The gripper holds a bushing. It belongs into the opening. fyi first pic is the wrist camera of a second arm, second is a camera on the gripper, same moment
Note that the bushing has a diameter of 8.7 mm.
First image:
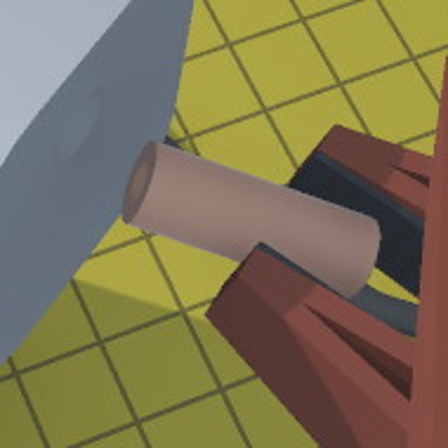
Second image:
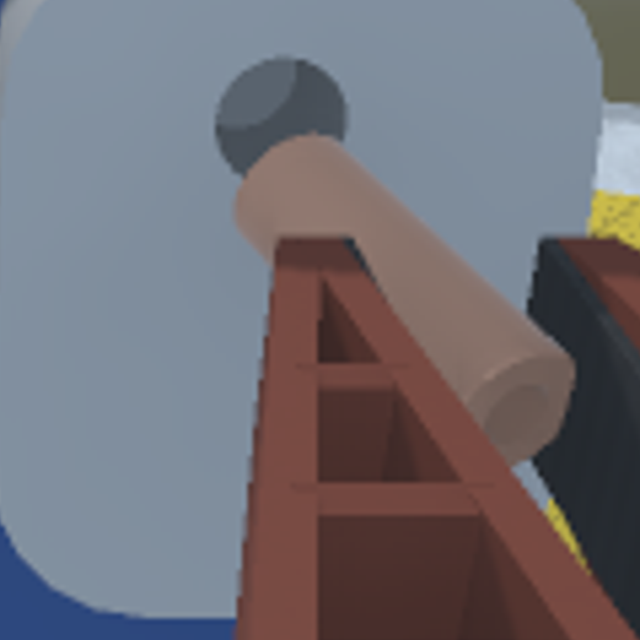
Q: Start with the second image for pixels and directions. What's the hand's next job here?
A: Tilt the bushing's tail end 23° left and 18° up in the image, pivoting on its tip. Move the bushing 3.0 mm up in the image. Then push it straight in.
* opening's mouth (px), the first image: (79, 125)
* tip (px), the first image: (139, 181)
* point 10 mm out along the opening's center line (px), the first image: (164, 178)
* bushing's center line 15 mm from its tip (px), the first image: (276, 229)
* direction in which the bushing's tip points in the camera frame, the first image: [-0.93, -0.32, -0.20]
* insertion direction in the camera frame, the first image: [-0.82, -0.51, 0.26]
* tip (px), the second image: (292, 192)
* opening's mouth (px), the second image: (281, 123)
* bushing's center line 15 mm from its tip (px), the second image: (421, 321)
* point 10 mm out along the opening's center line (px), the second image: (306, 155)
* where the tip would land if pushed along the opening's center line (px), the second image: (274, 166)
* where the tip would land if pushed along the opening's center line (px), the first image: (76, 143)

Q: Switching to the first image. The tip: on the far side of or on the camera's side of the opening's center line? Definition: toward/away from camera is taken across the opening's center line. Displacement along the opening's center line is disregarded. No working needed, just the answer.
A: far side

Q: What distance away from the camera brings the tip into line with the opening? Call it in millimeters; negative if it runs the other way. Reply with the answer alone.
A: -2.6

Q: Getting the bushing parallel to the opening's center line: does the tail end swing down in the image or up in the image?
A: down
